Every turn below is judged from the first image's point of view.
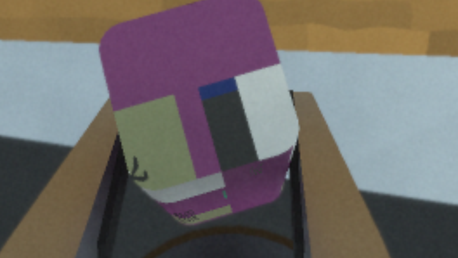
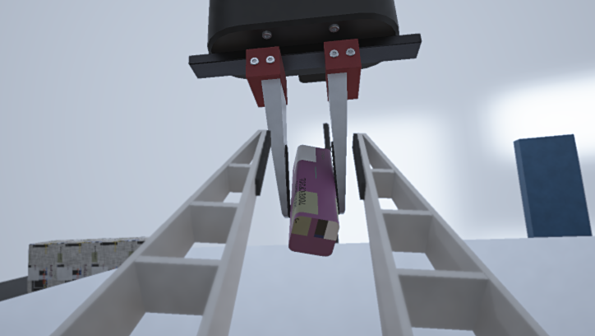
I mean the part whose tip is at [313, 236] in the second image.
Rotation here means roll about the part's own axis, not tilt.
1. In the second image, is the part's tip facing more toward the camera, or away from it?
toward
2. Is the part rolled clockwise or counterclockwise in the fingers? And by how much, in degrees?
counterclockwise, 16 deg
